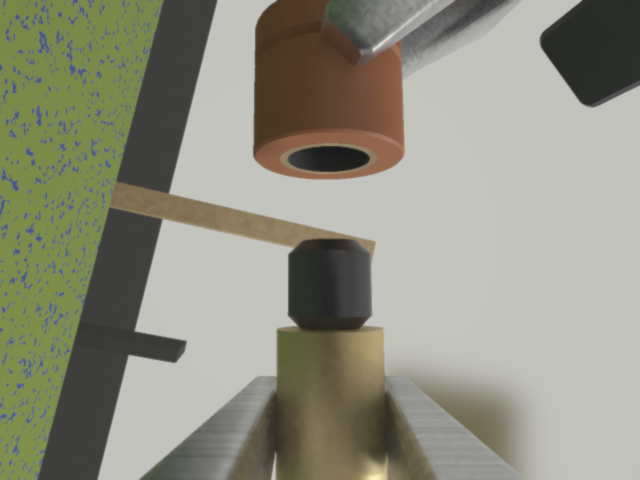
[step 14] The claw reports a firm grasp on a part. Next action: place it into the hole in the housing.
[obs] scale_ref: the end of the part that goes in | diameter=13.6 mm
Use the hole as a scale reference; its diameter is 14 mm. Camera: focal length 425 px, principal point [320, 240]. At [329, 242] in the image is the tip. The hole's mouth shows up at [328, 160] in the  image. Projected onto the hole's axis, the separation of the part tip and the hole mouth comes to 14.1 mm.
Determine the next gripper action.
It's lined up and straight, so slide it straight in.
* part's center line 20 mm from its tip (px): [330, 366]
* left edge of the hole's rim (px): [287, 160]
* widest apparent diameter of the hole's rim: 83 px
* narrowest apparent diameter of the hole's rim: 26 px
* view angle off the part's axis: 83°
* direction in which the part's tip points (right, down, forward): [-0.01, -0.99, 0.13]
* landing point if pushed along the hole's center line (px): [328, 160]
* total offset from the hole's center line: 0 mm
